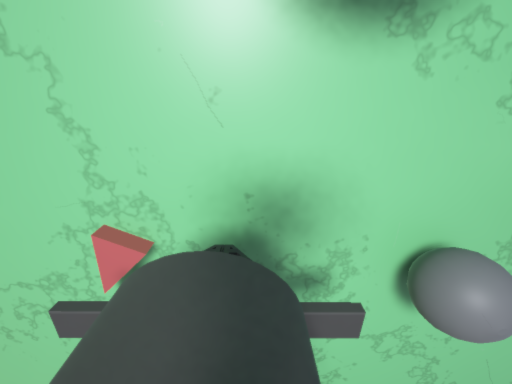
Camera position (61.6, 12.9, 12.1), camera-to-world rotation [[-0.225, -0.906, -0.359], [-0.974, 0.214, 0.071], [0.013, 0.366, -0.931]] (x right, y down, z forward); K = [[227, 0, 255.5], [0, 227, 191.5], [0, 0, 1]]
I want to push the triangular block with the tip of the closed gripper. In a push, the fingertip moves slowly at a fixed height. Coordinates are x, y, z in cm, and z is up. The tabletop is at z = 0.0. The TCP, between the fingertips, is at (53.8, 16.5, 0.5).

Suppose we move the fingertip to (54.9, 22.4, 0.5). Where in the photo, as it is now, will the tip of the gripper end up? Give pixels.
(126, 255)

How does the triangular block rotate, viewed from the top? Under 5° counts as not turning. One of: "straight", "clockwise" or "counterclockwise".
counterclockwise

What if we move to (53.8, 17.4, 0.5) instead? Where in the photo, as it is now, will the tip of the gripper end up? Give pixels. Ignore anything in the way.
(210, 254)

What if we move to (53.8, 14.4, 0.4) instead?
(258, 243)
